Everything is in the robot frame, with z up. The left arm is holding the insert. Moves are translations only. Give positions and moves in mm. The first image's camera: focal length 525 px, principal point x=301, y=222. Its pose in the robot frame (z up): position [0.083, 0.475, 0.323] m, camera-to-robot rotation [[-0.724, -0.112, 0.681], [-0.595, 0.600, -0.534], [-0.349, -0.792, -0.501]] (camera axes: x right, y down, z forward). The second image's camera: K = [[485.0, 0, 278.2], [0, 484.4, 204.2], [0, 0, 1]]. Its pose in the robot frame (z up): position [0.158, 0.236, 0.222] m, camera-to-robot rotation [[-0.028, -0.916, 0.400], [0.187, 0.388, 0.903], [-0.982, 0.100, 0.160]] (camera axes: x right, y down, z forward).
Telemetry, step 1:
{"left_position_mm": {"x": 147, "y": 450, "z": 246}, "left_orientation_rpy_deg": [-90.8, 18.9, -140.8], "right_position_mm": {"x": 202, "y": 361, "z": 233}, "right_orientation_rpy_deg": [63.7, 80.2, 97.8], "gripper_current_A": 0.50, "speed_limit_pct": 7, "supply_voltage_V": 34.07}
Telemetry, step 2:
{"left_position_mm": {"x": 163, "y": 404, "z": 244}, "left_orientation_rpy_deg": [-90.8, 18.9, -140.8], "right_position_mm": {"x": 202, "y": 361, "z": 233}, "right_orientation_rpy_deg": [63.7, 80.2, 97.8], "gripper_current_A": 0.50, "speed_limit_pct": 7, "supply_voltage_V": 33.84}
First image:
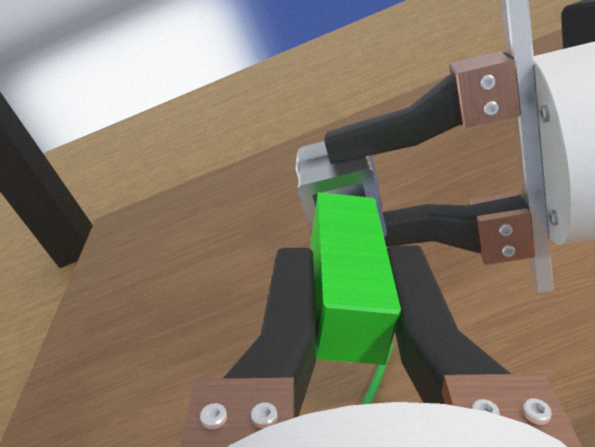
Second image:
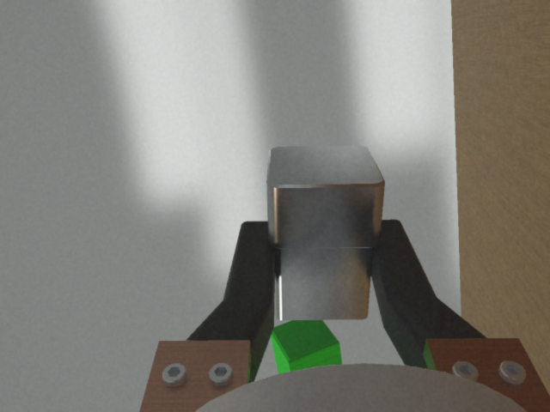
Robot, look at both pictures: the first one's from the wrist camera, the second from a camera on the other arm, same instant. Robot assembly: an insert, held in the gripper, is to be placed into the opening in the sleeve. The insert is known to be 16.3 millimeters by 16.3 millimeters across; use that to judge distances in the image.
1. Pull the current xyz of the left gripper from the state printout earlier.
{"x": 163, "y": 404, "z": 244}
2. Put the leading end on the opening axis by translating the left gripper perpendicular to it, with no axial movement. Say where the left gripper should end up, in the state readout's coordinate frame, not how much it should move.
{"x": 163, "y": 405, "z": 239}
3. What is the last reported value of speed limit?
7%
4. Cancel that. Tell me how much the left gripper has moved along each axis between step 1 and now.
{"x": 16, "y": -46, "z": -2}
